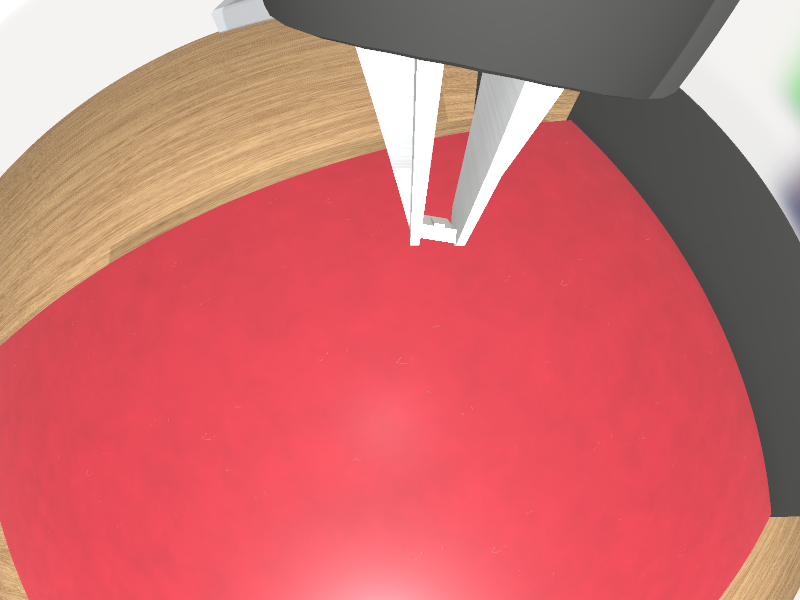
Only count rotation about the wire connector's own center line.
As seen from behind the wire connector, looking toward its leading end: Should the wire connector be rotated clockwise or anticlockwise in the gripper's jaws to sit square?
Anticlockwise
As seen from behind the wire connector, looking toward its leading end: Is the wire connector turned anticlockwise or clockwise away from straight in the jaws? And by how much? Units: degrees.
9° clockwise
